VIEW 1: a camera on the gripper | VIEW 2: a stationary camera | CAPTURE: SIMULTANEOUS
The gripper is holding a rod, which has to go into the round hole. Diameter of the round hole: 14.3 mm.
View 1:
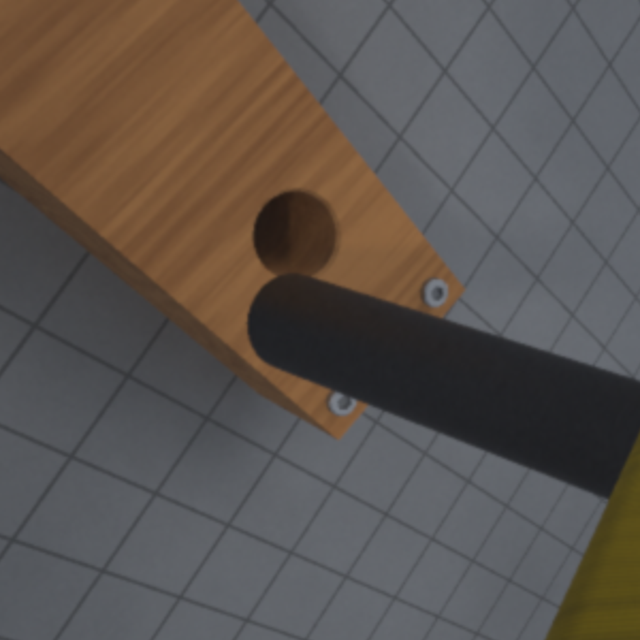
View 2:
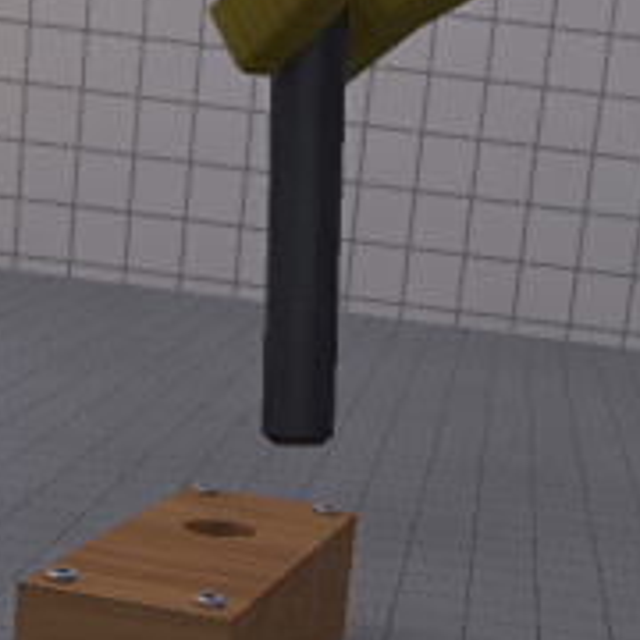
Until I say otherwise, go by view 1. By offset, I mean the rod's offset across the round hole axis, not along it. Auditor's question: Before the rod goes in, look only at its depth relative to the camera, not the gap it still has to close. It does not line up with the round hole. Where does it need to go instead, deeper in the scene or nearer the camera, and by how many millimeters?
Deeper in the scene, 9.4 mm
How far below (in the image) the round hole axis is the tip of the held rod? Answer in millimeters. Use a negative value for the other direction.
12.2
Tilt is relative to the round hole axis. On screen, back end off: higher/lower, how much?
Higher, 4°
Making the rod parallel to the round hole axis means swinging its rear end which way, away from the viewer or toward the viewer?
toward
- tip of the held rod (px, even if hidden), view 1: (283, 318)
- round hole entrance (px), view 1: (297, 237)
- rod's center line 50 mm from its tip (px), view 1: (547, 413)
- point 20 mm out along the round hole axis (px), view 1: (369, 265)
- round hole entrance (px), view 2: (220, 527)
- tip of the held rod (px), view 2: (297, 443)
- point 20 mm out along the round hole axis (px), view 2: (230, 427)
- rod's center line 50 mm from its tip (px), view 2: (305, 173)
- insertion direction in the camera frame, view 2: [-0.12, 0.96, 0.25]
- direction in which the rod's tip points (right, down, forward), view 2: [-0.04, 0.98, 0.19]
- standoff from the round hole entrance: 19.7 mm
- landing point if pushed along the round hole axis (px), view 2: (287, 544)
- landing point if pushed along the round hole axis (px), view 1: (214, 285)
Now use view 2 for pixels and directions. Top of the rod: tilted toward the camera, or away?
Away
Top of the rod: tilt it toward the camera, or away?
Toward
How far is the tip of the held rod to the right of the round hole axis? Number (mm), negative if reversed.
13.1
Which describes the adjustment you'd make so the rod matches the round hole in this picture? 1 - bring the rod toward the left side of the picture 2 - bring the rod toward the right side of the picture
1
